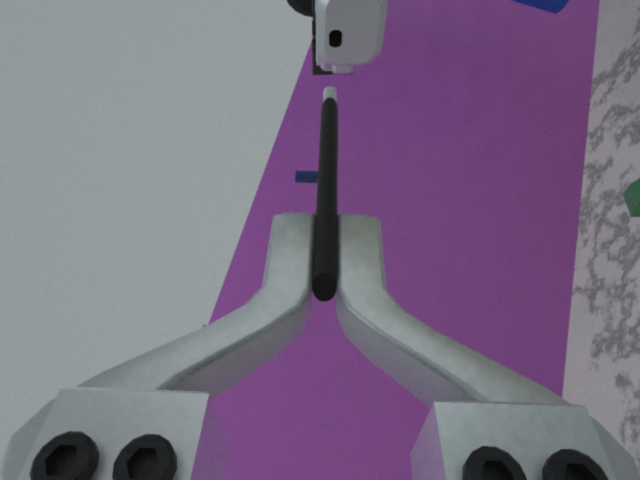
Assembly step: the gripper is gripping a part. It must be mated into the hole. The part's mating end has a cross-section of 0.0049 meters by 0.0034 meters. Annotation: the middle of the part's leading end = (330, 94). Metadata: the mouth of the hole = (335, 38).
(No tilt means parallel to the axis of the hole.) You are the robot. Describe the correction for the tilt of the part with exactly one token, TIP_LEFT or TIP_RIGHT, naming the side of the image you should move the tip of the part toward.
TIP_LEFT
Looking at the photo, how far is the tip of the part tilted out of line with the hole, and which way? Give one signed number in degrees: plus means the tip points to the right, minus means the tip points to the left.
2°
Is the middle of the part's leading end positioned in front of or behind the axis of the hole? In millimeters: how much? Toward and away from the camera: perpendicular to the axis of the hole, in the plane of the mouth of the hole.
In front, 2.0 mm
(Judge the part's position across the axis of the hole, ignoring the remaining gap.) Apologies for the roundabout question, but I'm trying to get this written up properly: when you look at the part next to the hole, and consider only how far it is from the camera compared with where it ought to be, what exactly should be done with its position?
Move it farther from the camera
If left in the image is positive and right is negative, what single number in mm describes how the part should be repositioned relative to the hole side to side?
-2.8 mm
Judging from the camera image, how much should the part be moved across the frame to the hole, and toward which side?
2.8 mm toward the right
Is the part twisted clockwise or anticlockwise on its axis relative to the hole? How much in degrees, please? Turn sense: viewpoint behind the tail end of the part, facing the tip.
0°
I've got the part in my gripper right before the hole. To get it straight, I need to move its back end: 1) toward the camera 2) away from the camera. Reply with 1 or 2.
2
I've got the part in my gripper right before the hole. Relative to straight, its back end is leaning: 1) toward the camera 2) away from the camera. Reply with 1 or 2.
1
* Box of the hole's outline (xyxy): [328, 29, 342, 47]
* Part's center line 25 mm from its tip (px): (328, 147)
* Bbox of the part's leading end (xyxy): [323, 86, 336, 103]
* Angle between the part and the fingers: 0°
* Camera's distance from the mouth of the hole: 14.7 cm
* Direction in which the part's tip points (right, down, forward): [0.03, -0.71, 0.70]
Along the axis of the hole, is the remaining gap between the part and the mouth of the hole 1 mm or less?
No
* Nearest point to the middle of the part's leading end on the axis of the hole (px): (340, 100)
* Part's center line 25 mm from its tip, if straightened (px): (334, 162)
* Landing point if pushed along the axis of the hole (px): (326, 33)
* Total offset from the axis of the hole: 3.4 mm
